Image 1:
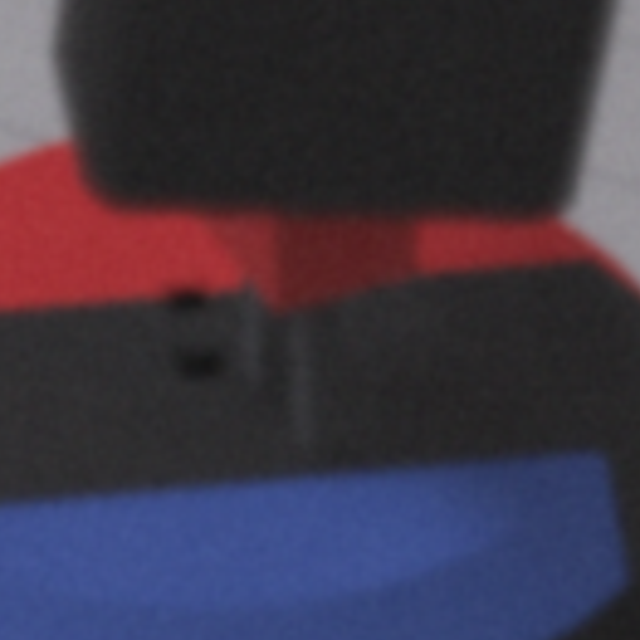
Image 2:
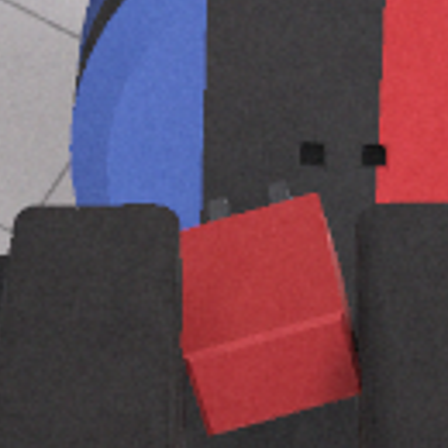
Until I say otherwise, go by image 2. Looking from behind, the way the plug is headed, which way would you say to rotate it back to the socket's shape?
Clockwise.
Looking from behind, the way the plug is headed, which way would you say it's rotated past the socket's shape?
Counterclockwise.
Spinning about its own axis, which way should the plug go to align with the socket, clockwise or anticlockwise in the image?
It should go clockwise.
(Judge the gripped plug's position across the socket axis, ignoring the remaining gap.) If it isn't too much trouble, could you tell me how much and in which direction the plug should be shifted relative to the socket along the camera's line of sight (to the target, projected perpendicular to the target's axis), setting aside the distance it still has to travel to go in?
1.6 mm toward the camera
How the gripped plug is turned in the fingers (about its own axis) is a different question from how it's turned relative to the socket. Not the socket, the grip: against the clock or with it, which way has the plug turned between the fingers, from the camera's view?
against
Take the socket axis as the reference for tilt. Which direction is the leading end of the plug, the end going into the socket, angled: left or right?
left
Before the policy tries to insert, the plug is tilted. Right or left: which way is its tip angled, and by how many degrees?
Left, 2 degrees
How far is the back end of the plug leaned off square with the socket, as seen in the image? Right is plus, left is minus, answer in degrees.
2°
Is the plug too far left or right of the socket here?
left
